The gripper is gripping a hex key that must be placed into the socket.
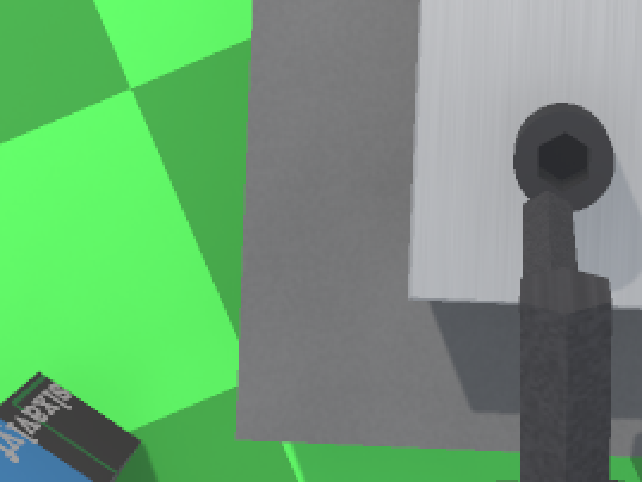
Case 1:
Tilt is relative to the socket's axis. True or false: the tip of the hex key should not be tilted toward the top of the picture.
True
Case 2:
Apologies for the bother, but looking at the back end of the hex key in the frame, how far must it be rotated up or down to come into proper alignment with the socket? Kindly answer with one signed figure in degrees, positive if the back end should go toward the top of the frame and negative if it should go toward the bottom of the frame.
+12°
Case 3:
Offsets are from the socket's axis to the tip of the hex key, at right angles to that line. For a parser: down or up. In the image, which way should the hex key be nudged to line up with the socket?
up
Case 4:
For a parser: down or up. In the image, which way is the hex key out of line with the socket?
down
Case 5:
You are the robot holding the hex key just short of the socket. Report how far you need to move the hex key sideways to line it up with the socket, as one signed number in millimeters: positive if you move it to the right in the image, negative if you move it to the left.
+1.9 mm
